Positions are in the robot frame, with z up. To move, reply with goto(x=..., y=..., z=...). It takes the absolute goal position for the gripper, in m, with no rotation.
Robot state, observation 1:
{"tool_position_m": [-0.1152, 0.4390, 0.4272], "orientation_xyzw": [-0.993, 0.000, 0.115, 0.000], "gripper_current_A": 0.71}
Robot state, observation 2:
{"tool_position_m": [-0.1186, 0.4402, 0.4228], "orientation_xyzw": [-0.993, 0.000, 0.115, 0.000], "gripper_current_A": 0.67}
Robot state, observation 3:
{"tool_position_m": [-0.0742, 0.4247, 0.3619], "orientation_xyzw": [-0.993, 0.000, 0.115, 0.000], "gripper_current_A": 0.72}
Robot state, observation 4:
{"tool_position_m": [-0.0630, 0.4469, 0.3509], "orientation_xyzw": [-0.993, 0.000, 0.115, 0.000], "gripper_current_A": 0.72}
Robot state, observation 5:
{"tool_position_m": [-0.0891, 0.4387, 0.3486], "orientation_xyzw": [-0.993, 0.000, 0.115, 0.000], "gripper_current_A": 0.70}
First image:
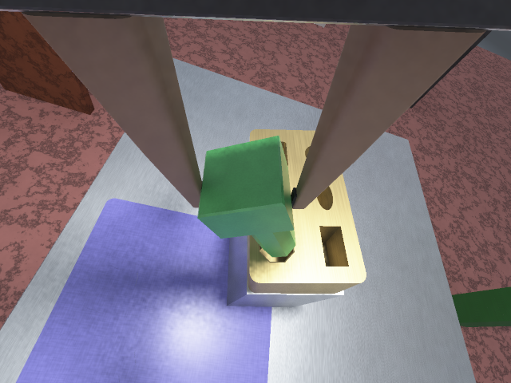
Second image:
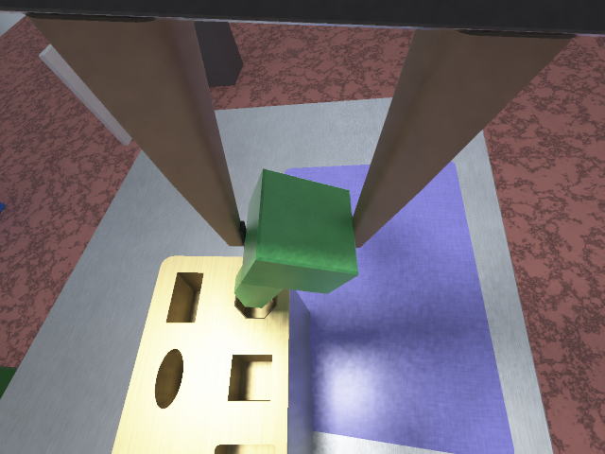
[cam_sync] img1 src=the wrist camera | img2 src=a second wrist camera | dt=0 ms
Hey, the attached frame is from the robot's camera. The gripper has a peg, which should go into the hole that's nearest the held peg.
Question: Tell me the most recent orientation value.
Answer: [-0.993, 0.000, 0.115, 0.000]
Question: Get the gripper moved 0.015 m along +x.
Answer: goto(x=-0.0741, y=0.4387, z=0.3486)
